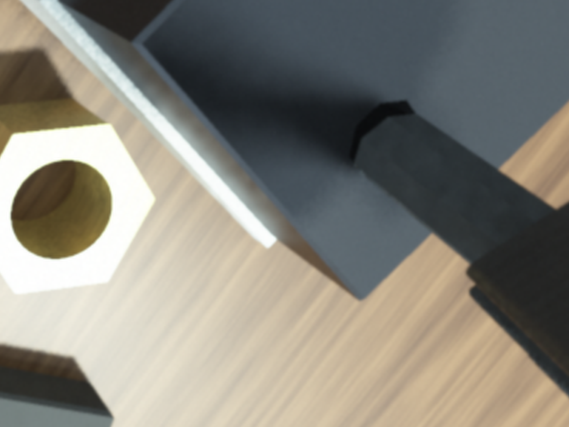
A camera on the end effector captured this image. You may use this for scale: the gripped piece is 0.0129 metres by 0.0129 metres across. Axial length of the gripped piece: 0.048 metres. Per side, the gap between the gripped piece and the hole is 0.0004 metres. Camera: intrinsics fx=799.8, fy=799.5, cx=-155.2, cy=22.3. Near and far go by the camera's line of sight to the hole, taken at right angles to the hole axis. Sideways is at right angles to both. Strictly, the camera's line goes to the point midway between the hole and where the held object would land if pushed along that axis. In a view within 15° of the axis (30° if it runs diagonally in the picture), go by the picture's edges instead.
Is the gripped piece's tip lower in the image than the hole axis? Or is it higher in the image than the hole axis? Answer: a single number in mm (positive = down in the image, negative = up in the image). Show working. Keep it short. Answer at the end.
Tip at (392, 147), hole at (384, 137)
Gap along the axis ≈ 2.2 mm
Pushed straight in, it lands at (380, 141)
Its miss has a component of 5.3 px down in the image
Scale that way ≈ 5.89 px/mm
Offset = 5.3 / 5.89 = 0.9 mm
=> 0.9
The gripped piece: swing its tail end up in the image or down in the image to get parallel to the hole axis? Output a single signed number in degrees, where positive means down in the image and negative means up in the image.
-9
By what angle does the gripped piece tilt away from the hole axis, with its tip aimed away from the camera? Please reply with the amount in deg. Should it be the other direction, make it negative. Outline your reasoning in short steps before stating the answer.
If it were straight, the gripped piece would be seen about 55° from end-on
It's seen about 54° from end-on
Its tail end leans 55 - 54 = 1° toward the camera, so its tip points away from the camera
=> 1
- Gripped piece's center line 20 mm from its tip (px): (494, 224)
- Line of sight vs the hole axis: 54°
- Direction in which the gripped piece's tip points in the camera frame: [-0.16, -0.44, 0.88]
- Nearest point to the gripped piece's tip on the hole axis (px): (395, 143)
